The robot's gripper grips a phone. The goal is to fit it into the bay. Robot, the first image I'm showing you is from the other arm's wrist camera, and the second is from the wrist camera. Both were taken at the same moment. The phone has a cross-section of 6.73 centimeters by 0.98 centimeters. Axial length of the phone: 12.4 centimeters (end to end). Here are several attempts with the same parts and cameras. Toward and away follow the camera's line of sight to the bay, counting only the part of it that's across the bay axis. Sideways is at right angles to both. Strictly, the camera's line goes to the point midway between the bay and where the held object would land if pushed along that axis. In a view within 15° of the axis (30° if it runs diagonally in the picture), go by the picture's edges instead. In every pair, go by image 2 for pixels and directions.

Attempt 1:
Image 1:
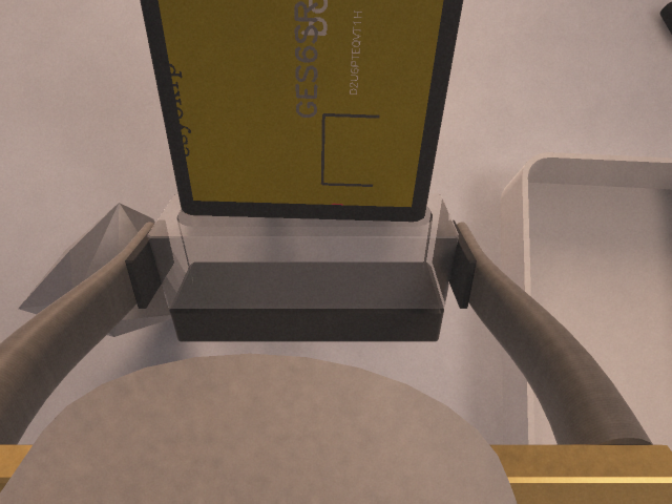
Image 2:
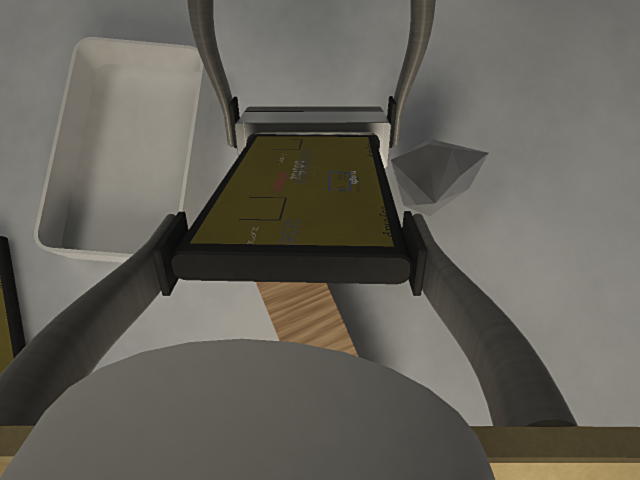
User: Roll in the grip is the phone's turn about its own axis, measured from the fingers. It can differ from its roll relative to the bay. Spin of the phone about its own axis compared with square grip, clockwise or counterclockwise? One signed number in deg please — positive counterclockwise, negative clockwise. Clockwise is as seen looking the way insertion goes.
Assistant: 0.0

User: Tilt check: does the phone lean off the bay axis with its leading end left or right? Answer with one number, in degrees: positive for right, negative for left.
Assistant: 2.0
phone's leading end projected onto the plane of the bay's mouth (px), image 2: [313, 142]

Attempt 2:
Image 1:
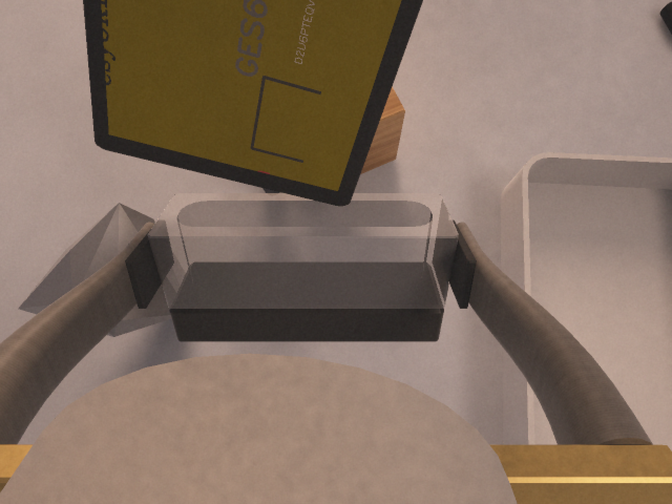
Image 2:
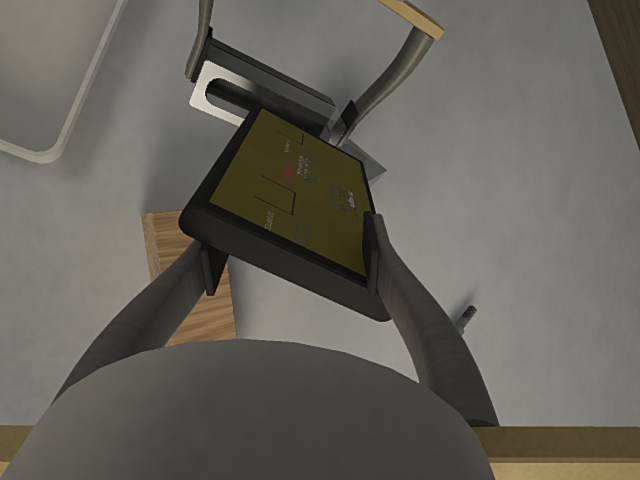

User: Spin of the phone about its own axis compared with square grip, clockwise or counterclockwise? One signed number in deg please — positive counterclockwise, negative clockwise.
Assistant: -29.3

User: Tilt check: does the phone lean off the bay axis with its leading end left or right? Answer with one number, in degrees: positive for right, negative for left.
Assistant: 7.8
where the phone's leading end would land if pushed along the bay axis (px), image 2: [304, 130]

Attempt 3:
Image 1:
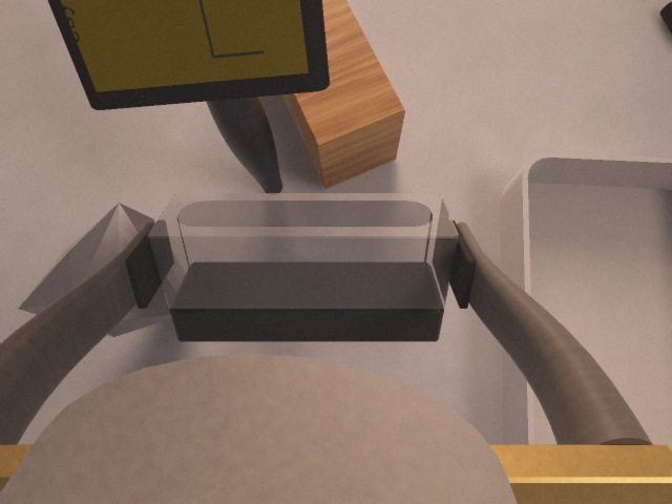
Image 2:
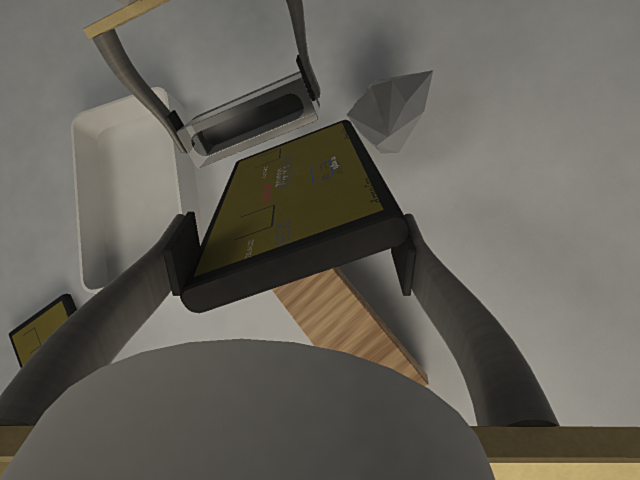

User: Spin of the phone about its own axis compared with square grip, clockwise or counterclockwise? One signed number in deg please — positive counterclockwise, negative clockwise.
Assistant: 20.0

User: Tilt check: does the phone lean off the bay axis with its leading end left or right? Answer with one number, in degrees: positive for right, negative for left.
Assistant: -3.2
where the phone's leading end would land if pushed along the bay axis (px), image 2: [297, 134]

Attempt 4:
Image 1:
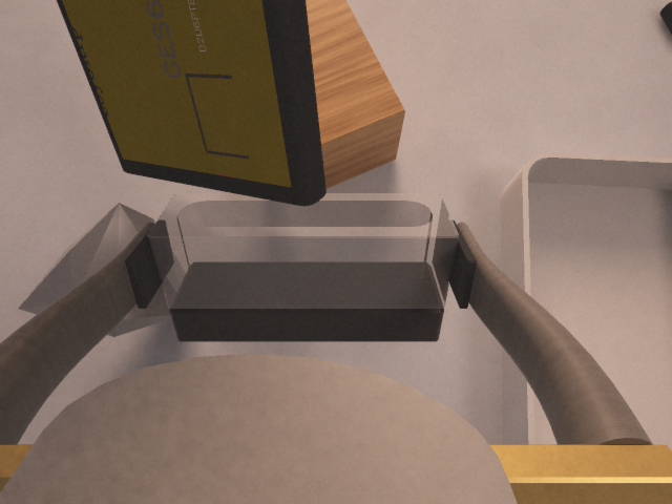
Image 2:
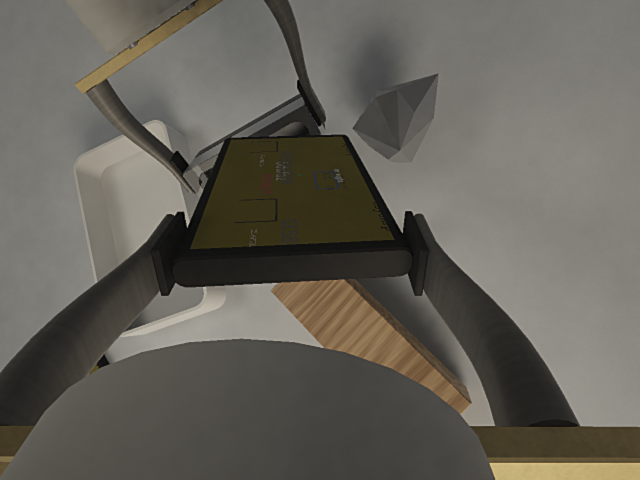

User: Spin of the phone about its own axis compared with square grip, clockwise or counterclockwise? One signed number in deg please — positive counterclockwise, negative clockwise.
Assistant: 0.1

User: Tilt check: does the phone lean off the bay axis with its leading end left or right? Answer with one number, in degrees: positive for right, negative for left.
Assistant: -3.4
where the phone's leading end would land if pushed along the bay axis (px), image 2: [288, 138]
